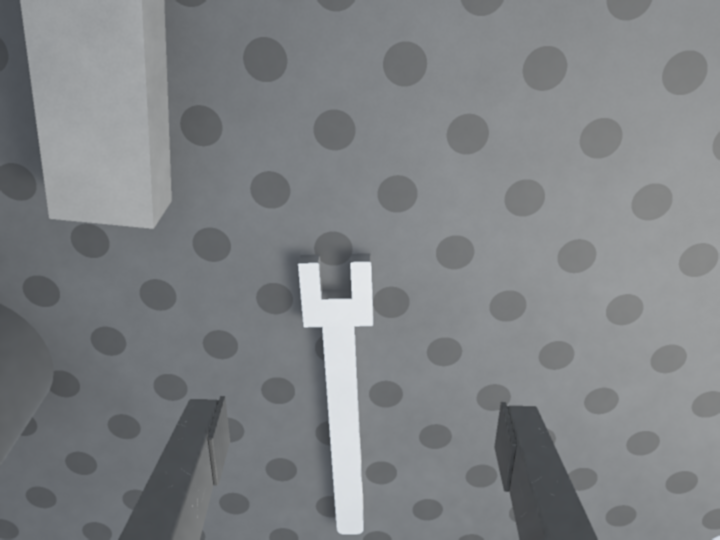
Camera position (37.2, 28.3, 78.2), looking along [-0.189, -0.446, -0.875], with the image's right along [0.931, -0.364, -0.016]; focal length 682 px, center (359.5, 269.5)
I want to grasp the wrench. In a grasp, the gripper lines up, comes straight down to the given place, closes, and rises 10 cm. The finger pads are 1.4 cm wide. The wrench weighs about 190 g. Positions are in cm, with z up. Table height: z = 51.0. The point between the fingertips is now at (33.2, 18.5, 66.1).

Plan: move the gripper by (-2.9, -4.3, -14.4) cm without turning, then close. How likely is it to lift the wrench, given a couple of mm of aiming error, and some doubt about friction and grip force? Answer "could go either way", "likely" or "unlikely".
could go either way

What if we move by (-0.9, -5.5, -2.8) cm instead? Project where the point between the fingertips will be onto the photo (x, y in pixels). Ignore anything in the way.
(401, 495)

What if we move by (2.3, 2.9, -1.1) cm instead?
(411, 262)

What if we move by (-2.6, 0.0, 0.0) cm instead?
(259, 451)

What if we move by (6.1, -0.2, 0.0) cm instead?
(631, 350)
